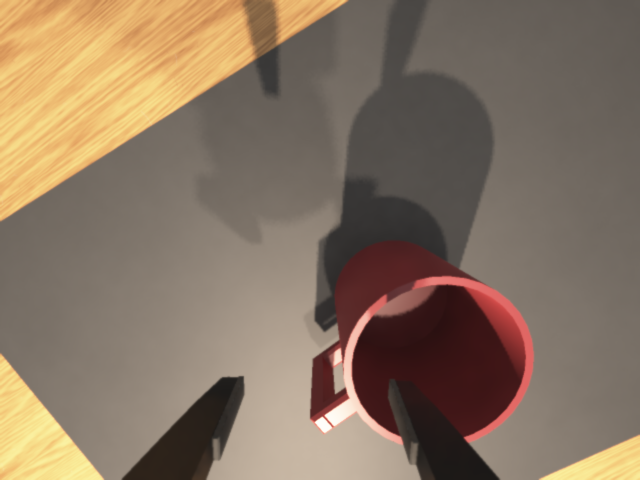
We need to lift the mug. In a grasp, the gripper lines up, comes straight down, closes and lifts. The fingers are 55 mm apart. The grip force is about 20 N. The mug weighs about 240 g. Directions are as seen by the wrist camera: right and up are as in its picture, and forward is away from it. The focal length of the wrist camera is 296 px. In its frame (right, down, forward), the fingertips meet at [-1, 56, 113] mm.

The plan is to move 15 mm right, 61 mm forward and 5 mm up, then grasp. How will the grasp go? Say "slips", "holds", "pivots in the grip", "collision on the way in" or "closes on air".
holds

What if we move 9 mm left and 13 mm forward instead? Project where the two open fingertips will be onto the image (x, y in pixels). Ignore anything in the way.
[231, 370] and [360, 373]

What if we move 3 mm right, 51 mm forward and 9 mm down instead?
[272, 356] and [372, 358]
